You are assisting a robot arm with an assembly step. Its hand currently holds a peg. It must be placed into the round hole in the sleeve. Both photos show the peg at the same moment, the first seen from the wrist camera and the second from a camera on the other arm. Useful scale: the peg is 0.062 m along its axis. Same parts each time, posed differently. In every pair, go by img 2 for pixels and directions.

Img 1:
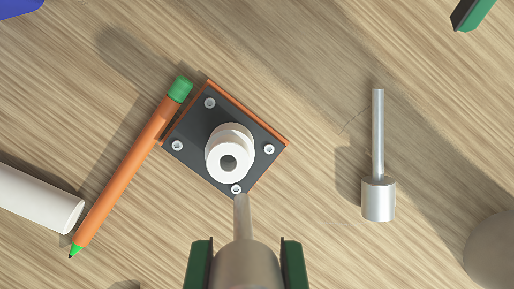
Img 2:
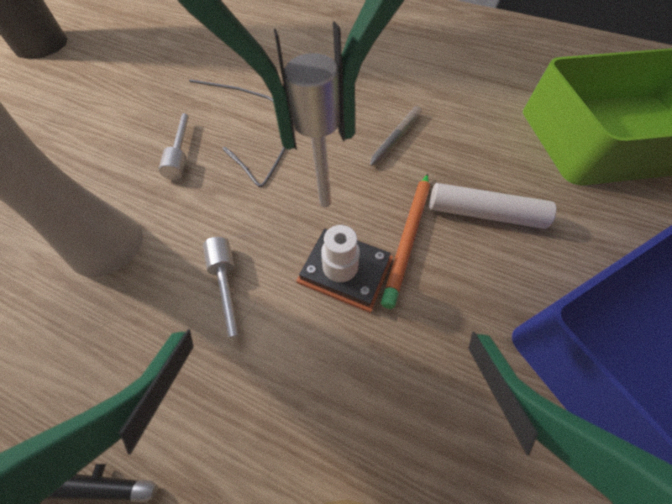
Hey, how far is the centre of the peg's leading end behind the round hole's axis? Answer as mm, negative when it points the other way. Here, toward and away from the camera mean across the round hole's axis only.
5
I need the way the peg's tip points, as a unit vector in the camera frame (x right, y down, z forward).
[0.03, 0.48, 0.88]

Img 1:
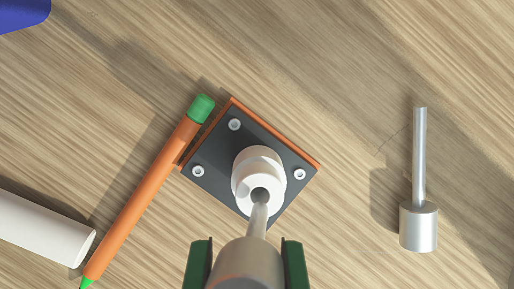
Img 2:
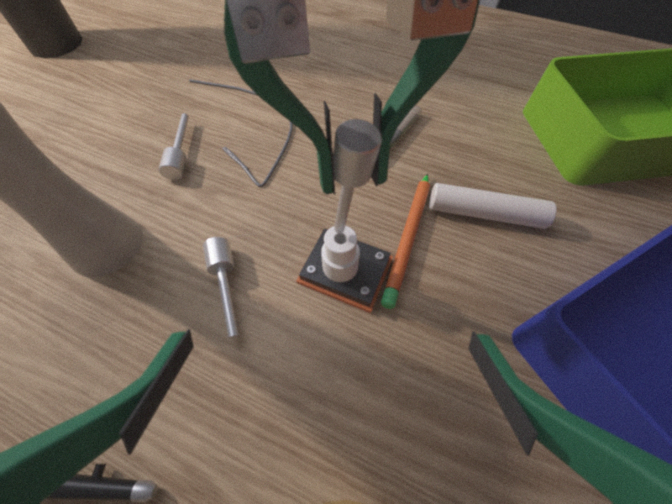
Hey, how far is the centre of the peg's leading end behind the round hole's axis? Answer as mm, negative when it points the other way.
3
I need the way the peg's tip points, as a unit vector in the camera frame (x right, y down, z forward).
[-0.10, 0.43, 0.90]

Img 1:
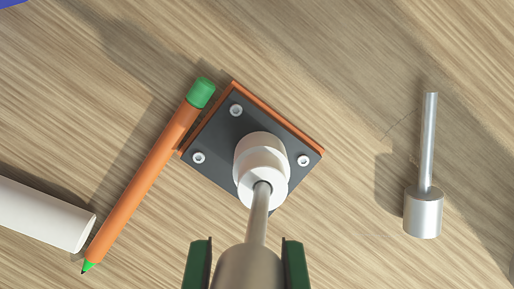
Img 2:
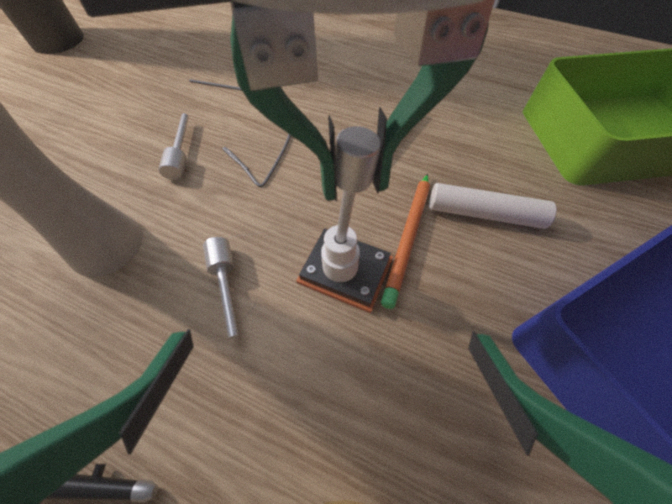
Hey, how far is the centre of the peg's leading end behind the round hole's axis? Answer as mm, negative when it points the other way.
0
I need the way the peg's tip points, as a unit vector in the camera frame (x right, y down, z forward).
[-0.10, 0.50, 0.86]

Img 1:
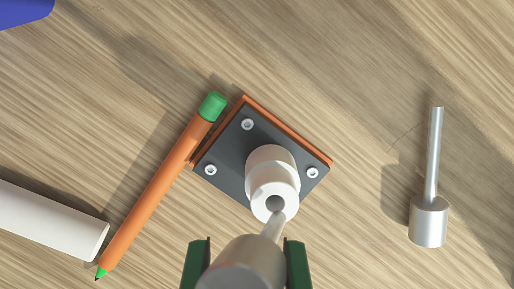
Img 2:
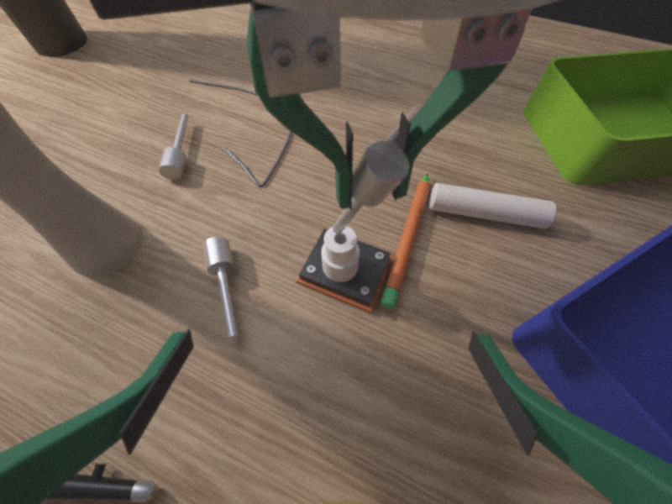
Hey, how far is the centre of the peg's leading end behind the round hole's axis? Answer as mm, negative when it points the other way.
2
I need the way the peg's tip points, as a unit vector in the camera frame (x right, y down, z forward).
[-0.26, 0.28, 0.92]
